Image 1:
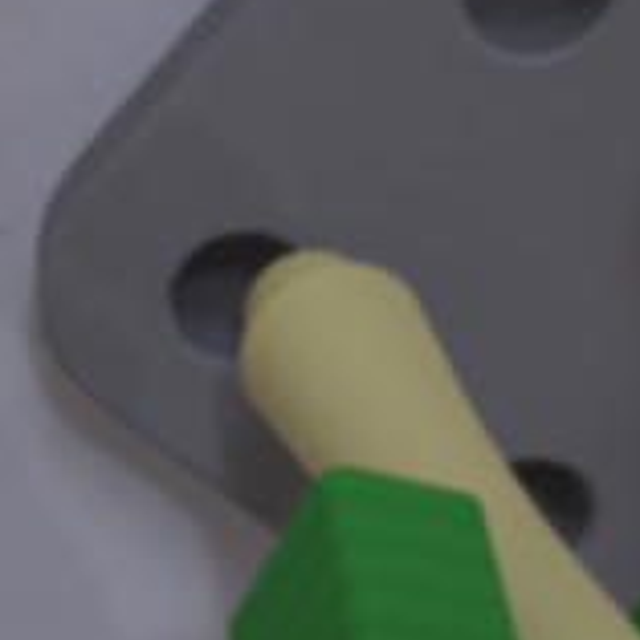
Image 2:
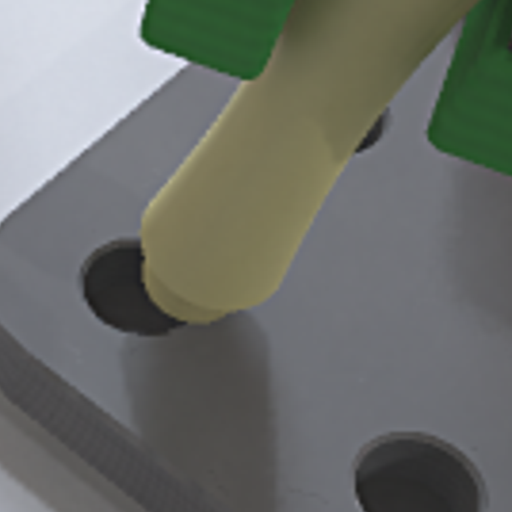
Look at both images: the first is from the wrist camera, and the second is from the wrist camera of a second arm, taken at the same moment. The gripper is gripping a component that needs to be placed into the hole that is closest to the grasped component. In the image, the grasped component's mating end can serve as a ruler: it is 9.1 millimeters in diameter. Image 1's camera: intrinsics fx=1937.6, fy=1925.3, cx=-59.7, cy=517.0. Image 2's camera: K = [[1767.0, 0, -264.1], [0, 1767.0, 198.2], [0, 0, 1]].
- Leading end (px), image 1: (302, 302)
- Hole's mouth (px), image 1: (241, 301)
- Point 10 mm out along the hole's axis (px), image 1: (256, 357)
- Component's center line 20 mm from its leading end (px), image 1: (393, 445)
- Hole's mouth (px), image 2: (139, 286)
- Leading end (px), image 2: (188, 282)
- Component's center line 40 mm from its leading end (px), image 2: (361, 20)
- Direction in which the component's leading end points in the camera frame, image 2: [-0.10, 0.52, 0.85]
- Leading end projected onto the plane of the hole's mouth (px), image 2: (187, 288)
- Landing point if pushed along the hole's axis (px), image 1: (301, 297)
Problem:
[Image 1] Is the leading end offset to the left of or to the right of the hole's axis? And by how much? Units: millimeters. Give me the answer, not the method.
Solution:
Right, 4 mm
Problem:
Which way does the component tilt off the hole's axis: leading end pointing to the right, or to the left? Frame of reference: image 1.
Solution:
Left
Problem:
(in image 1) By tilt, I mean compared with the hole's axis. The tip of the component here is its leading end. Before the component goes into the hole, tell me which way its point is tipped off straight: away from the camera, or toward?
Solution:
Toward
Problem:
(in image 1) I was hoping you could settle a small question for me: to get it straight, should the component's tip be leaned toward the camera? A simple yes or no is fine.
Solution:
No
